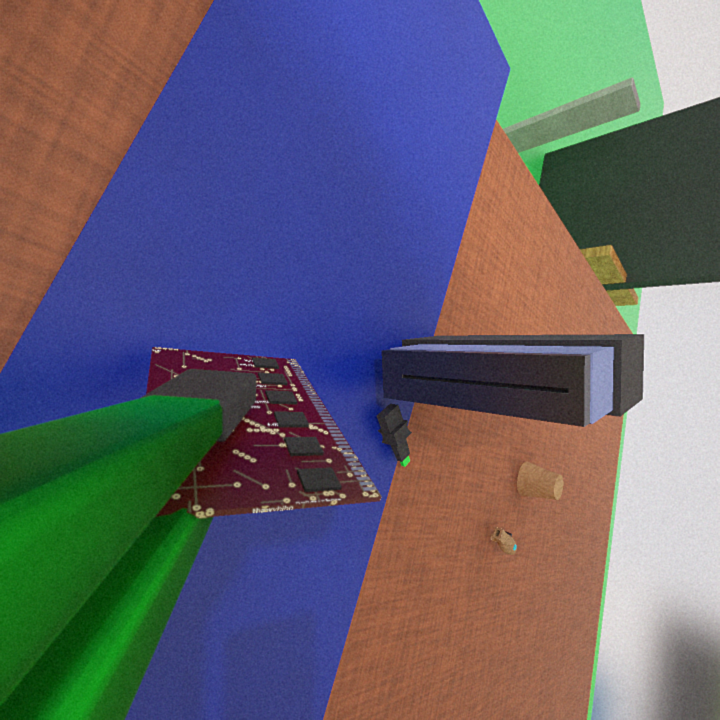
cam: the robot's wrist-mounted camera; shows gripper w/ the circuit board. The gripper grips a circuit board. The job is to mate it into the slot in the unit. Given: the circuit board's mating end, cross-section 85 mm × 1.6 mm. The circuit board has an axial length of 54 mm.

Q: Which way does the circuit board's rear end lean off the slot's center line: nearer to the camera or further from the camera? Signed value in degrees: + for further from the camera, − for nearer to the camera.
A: 14
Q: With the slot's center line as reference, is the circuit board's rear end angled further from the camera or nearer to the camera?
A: further
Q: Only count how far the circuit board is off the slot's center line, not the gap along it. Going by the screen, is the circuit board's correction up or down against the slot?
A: The correction is down on the screen.
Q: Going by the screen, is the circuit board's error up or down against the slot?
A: The error is up on the screen.
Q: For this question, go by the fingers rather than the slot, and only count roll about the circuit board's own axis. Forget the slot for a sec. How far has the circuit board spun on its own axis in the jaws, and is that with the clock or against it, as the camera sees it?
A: 10 degrees with the clock
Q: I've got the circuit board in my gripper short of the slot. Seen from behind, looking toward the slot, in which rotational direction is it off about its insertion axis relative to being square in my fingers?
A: Clockwise
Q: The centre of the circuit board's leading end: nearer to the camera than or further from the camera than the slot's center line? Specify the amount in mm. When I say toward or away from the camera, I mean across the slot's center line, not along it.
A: further, 4.5 mm
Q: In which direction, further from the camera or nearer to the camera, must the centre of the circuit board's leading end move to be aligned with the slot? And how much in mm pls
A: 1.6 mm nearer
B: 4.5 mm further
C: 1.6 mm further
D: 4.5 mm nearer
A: D
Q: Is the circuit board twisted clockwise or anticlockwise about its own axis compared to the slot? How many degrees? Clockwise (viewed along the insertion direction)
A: clockwise, 21°
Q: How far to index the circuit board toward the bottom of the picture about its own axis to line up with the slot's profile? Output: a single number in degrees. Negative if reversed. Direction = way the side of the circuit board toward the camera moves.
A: -21
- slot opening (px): (471, 382)
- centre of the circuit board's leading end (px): (327, 411)
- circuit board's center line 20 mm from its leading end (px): (268, 410)
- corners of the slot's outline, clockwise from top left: (404, 374), (563, 388), (563, 392), (404, 378)
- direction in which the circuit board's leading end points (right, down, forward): [0.89, 0.08, 0.45]
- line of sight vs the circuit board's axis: 67°
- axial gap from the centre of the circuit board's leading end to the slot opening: 83.9 mm
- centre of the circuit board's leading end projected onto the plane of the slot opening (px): (461, 377)
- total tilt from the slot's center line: 20°
